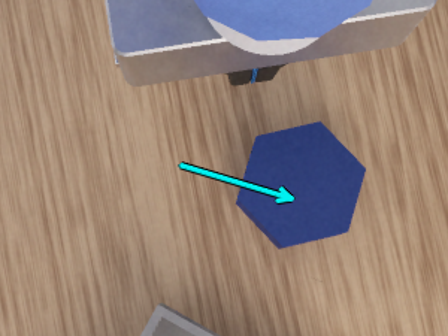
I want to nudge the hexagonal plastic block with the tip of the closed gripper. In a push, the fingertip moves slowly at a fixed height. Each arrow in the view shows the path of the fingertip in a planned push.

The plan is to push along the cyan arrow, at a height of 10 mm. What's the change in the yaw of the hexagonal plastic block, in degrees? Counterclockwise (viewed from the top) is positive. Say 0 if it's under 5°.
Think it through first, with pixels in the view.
The push goes from [181, 165] to [291, 198].
In the view, it goes mostly right.
The center of mass is at [298, 186].
The push's line passes below the center of mass.
Pushing right, below the center of mass, turns it counterclockwise.
Answer: 18
